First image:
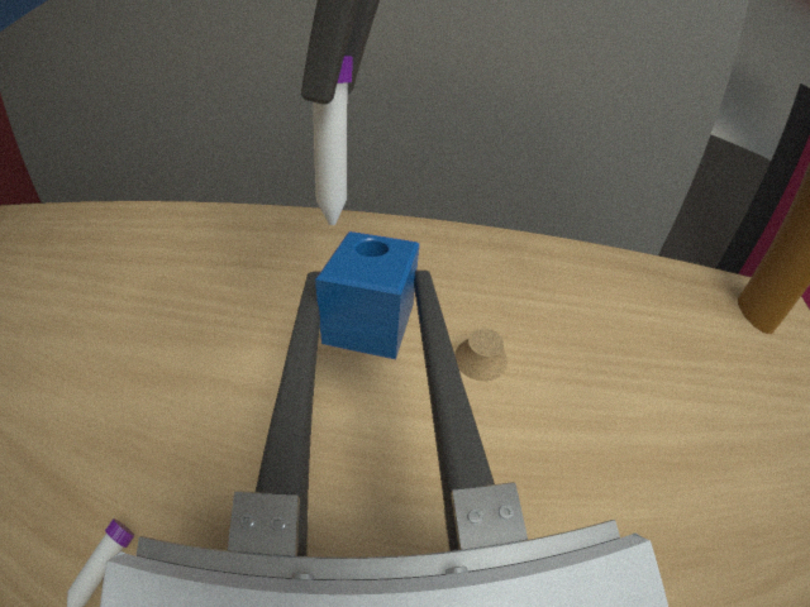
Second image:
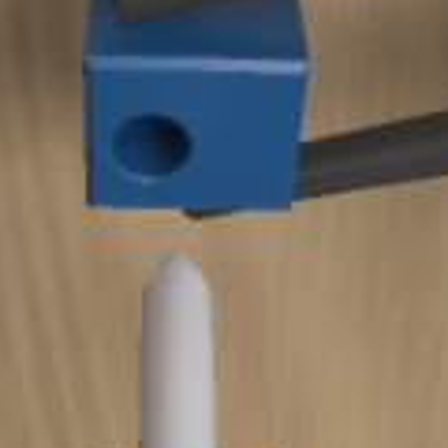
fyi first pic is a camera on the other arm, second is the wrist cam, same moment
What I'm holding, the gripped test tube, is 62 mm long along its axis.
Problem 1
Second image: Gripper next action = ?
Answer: Shift the gripped test tube 4.5 mm left and 14.8 mm toward the camera. Then guide it straight in.
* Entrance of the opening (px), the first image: x=372, y=247
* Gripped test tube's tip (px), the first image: x=332, y=223
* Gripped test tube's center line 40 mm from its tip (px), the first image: x=330, y=120
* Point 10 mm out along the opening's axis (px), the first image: x=372, y=224
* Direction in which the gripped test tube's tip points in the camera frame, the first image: [-0.06, 0.78, 0.63]
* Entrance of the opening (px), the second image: x=150, y=149
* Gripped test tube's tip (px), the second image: x=176, y=255
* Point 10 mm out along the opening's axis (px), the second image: x=149, y=183
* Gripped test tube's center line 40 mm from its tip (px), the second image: x=177, y=432
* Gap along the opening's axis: 10.7 mm
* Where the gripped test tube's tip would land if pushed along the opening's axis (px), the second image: x=175, y=217
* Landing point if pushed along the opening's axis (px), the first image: x=333, y=247
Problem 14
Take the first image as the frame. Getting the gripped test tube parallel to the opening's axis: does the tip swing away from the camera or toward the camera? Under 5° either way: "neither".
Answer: neither
